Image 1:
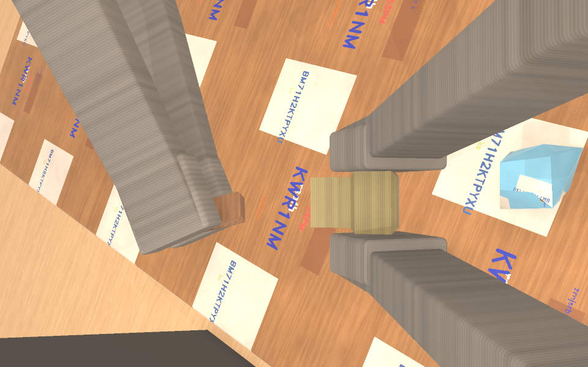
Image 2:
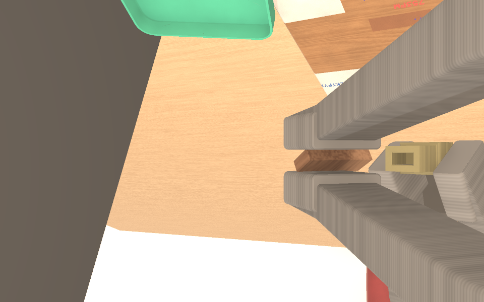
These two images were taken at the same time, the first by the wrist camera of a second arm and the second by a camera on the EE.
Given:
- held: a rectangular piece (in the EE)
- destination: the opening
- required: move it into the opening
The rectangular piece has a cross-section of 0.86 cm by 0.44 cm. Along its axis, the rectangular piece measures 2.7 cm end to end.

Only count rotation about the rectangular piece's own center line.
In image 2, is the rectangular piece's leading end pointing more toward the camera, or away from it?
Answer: away

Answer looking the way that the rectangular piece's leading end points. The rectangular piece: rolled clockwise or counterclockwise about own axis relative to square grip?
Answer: counterclockwise

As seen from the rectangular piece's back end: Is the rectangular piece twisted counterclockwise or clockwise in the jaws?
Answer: counterclockwise

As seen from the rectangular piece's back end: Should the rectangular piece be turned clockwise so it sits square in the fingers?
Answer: yes

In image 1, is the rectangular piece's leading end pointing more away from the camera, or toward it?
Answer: toward

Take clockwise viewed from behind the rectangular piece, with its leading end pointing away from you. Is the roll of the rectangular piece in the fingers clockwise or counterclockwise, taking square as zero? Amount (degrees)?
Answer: counterclockwise, 29.4°
